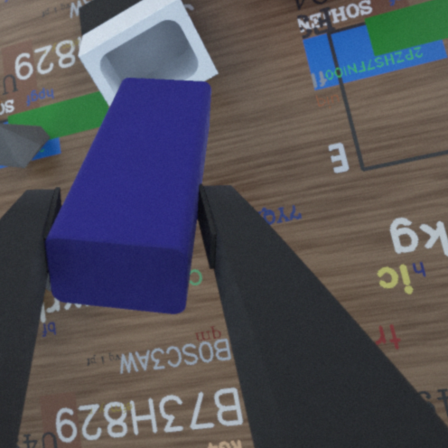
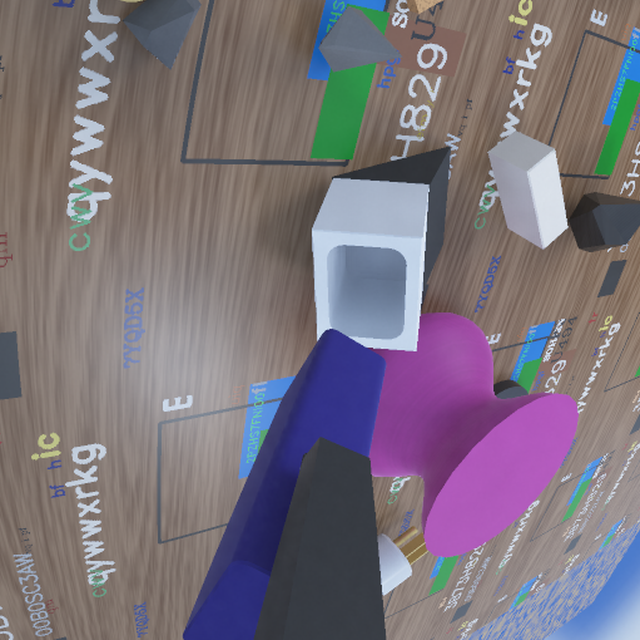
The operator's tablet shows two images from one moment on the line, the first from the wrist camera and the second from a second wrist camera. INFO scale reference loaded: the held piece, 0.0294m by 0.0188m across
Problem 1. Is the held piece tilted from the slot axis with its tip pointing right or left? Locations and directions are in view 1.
right
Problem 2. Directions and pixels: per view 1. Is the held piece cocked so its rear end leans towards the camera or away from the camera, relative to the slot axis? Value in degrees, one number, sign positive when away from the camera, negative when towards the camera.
4
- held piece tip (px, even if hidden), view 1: [165, 105]
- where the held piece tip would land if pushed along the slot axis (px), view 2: [353, 297]
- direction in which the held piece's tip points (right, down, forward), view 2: [0.00, -0.33, 0.94]
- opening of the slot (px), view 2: [366, 294]
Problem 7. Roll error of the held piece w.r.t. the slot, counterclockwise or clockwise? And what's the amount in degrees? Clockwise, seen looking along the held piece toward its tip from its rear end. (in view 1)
clockwise, 29°
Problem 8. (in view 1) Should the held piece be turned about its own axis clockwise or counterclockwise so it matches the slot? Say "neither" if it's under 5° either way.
counterclockwise
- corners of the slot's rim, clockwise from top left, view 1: [93, 60], [174, 13], [203, 69], [125, 112]
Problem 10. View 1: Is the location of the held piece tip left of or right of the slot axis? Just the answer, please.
right
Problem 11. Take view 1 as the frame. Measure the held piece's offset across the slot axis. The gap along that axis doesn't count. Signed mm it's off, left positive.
-2.5 mm
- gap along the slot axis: 40.0 mm
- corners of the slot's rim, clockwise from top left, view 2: [326, 243], [407, 249], [403, 340], [329, 334]
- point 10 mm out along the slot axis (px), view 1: [150, 72]
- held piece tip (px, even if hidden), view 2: [332, 383]
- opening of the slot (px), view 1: [149, 65]
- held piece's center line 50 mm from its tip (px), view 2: [293, 503]
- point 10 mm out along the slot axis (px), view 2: [362, 313]
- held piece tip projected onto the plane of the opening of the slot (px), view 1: [157, 72]
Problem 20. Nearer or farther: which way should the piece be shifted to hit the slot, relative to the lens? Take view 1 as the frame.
Nearer
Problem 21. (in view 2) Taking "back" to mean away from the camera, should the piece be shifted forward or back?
forward
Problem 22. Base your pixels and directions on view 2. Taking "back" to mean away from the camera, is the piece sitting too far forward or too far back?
too far back
